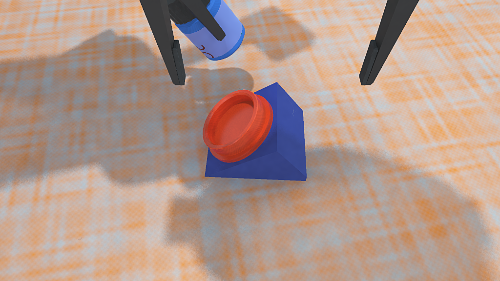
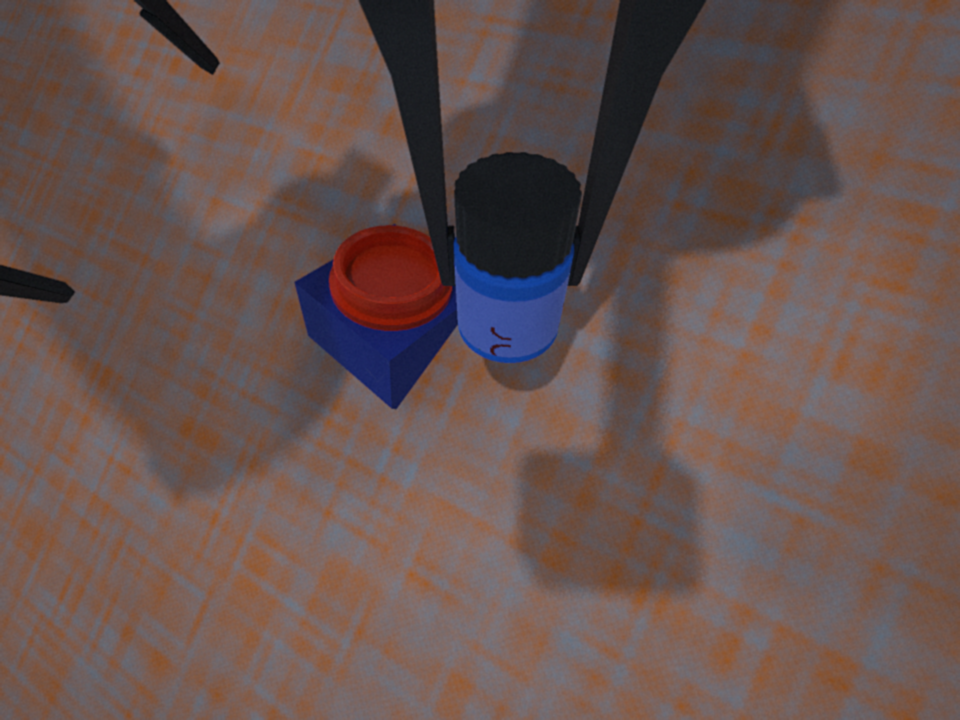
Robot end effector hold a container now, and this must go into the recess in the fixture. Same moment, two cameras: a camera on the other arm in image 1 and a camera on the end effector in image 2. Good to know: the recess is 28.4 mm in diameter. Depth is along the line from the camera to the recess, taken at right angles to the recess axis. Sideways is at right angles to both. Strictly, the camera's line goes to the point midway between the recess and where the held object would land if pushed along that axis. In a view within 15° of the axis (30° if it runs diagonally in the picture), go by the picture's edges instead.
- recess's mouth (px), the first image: (228, 118)
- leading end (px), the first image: (226, 43)
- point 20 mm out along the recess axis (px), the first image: (200, 94)
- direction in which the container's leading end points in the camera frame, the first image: [0.52, 0.44, 0.73]
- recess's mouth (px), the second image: (391, 261)
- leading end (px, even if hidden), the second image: (507, 327)
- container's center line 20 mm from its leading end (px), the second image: (511, 270)
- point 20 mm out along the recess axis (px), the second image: (389, 205)
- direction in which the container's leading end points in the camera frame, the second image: [0.00, 0.59, 0.81]
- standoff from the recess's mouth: 9.0 mm
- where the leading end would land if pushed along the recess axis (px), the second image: (502, 348)
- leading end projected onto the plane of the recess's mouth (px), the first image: (236, 54)
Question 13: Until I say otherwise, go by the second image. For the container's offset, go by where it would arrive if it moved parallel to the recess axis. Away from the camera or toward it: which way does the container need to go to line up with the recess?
away
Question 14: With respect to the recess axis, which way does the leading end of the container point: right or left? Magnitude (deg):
7 degrees right
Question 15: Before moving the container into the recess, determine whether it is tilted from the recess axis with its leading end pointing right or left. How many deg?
7 degrees right
